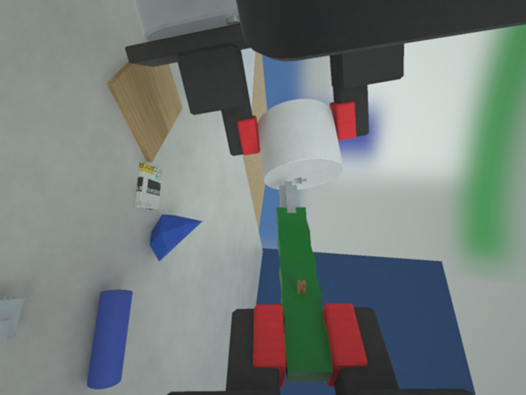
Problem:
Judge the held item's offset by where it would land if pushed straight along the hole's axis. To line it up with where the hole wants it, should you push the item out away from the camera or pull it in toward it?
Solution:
Push out

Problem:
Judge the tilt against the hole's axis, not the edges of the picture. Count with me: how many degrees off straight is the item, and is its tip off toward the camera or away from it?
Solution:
31 degrees, away from the camera.

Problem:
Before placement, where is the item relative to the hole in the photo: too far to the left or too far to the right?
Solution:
It's too far to the left.

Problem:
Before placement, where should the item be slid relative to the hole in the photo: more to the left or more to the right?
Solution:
It should be slid more to the right.
